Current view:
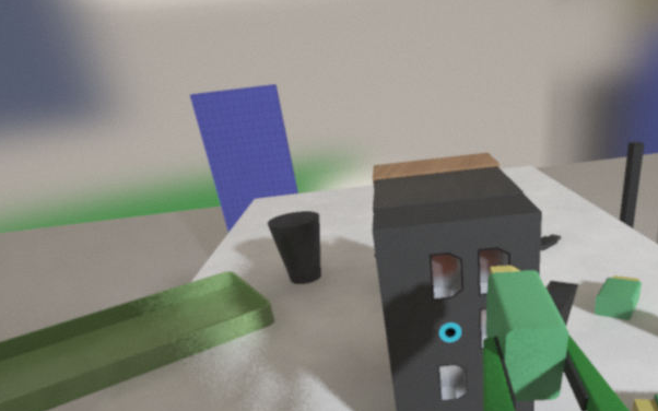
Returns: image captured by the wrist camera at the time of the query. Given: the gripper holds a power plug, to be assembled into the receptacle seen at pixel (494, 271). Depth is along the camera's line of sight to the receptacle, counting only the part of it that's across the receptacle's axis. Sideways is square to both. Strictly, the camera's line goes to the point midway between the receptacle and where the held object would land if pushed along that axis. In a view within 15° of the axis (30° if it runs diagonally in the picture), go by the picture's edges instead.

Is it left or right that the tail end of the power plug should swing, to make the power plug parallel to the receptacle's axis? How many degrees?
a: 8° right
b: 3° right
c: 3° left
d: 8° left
b
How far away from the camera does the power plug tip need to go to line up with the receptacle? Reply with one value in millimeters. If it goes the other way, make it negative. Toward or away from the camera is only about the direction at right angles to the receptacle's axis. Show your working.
Tip at [505, 289], receptacle at [494, 271]
Gap along the axis ≈ 38.1 mm
Pushed straight in, it lands at [487, 255]
Its miss has a component of 17.2 px towards the camera
Scale that way ≈ 1.95 px/mm
Offset = 17.2 / 1.95 = 8.8 mm
Final answer: +8.8
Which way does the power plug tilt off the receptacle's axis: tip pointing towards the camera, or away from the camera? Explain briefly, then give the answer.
If it were straight, the power plug would be seen about 28° from end-on
It's seen about 31° from end-on
Its tail end leans 31 - 28 = 3° away from the camera, so its tip points towards the camera
Final answer: Towards
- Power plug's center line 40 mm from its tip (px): [527, 348]
